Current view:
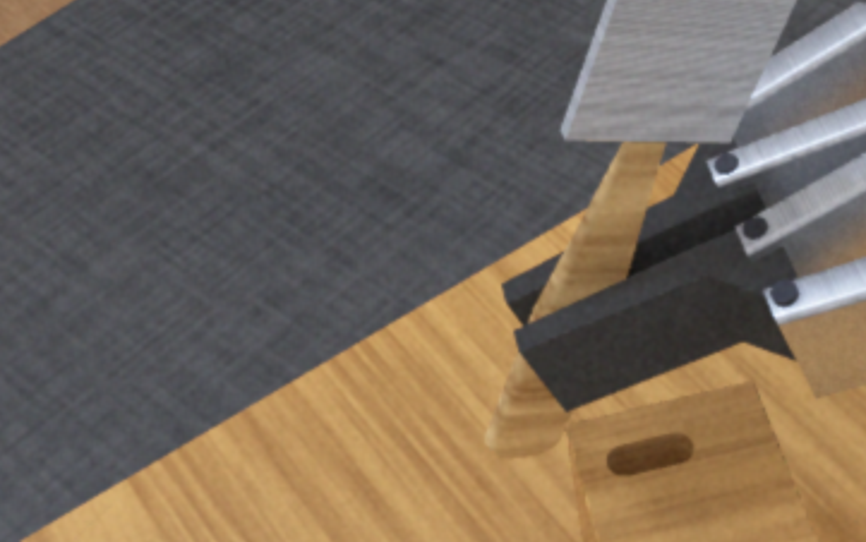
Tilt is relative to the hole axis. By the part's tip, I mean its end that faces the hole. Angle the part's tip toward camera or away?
away
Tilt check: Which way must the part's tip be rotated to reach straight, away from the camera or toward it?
The tip must be rotated 2° away from the camera.
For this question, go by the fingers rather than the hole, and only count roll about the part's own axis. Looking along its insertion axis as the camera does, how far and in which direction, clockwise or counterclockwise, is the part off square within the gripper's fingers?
It's 6° counterclockwise off square in the fingers.
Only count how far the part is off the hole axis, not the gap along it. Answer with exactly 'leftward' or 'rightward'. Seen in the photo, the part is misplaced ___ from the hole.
leftward
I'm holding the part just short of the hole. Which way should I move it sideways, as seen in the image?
Right.
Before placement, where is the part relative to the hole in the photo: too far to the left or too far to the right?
It's too far to the left.
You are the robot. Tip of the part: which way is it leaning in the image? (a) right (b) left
b
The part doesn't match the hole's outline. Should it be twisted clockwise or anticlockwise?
clockwise
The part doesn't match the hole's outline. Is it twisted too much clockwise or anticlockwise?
anticlockwise
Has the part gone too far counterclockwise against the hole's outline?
Yes
